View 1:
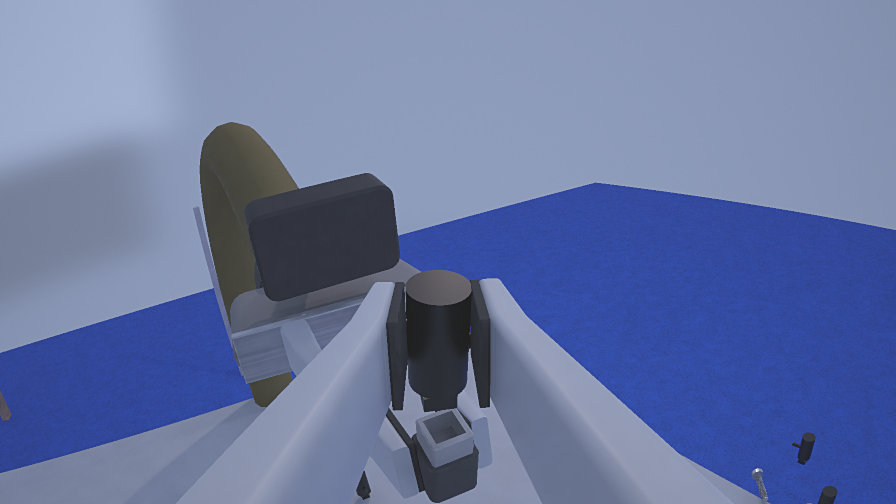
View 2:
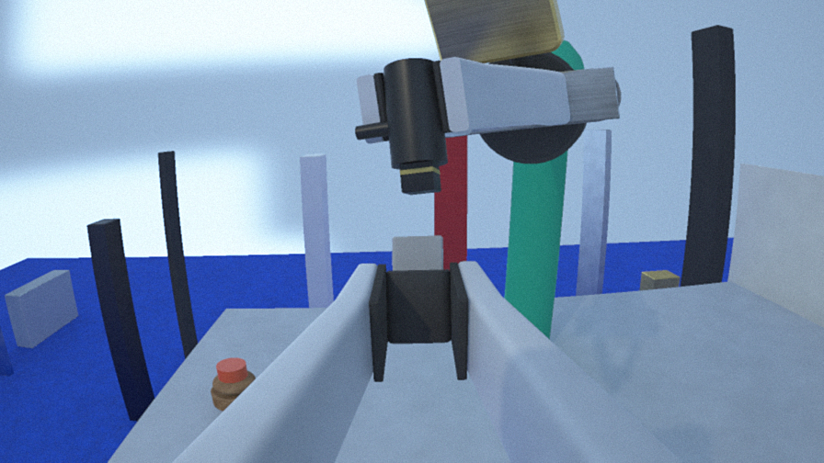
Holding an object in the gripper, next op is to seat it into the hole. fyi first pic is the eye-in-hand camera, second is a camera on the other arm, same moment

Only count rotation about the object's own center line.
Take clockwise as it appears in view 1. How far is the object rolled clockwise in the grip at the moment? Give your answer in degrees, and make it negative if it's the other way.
-9
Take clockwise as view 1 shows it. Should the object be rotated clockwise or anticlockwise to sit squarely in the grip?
clockwise
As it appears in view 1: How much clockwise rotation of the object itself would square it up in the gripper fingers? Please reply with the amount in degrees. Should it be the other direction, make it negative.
9
